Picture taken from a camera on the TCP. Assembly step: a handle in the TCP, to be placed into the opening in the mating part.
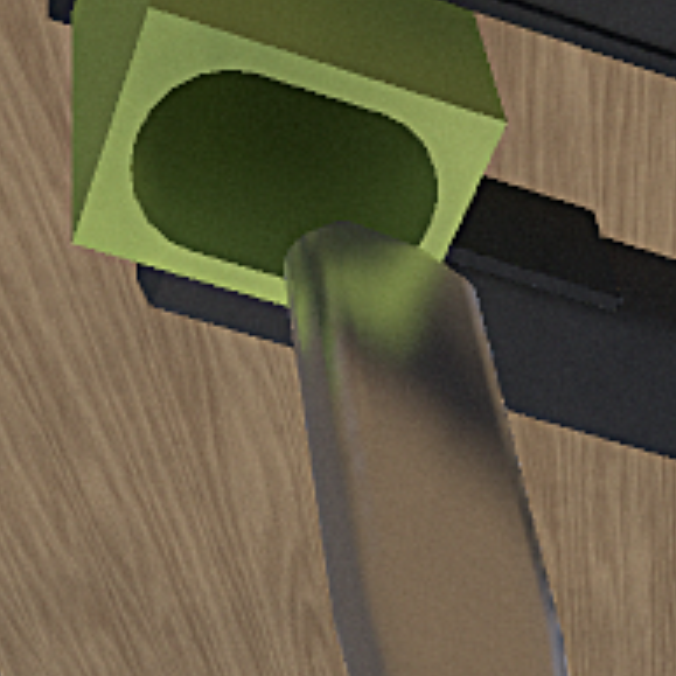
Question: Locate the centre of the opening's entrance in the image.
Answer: (284, 184)

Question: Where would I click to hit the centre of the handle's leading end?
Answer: (375, 255)

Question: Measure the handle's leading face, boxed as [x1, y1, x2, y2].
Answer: [318, 220, 431, 289]

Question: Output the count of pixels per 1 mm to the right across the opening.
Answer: 15.2

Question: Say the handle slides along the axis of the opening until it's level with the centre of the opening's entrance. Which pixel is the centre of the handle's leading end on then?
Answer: (367, 216)

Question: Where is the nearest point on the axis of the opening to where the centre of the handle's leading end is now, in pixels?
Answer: (290, 222)

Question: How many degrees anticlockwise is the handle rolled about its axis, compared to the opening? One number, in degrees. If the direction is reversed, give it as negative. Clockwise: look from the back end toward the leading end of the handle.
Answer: -4

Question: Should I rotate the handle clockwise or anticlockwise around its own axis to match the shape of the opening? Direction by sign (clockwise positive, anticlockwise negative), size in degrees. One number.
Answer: -4

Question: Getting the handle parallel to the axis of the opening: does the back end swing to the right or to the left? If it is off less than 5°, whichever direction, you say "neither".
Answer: neither

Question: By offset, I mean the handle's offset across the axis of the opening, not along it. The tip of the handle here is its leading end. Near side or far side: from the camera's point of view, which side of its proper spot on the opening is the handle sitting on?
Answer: Far side

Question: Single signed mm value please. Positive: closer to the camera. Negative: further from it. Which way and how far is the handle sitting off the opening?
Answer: -4
